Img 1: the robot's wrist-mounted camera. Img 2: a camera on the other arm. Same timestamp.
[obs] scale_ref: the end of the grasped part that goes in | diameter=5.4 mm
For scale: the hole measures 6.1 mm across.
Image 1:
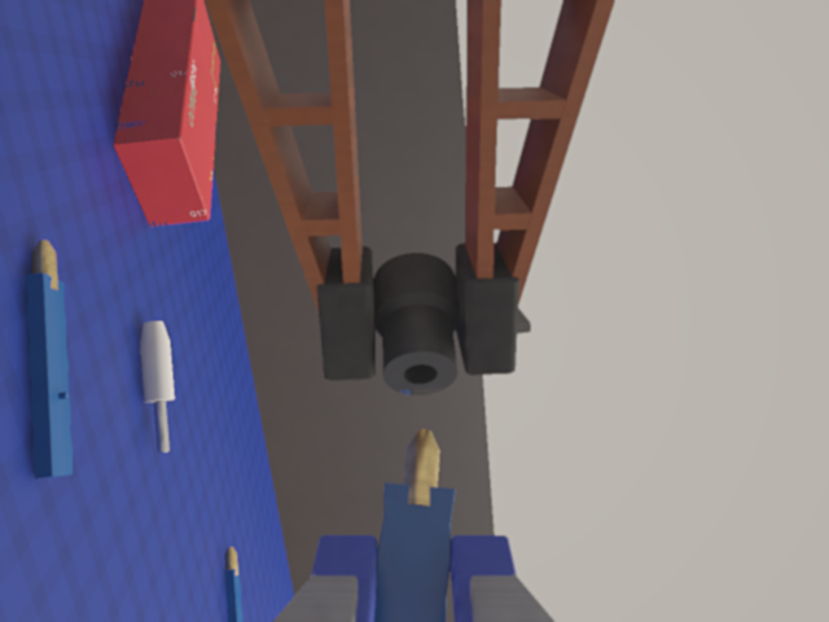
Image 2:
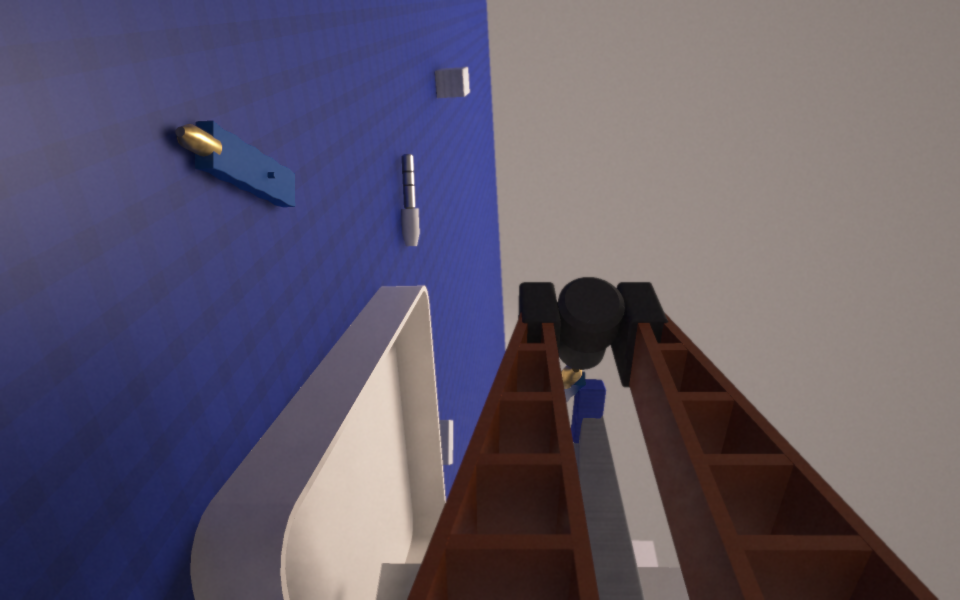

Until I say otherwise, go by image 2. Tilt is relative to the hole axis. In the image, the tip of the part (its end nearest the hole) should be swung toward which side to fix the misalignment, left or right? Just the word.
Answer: left

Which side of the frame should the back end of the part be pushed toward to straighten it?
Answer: Right

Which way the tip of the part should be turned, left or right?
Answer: It should be turned to the left.

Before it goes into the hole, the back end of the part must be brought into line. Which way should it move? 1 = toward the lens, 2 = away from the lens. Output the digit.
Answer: 1

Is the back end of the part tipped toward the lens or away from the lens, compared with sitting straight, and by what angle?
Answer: Away from the lens, 8°
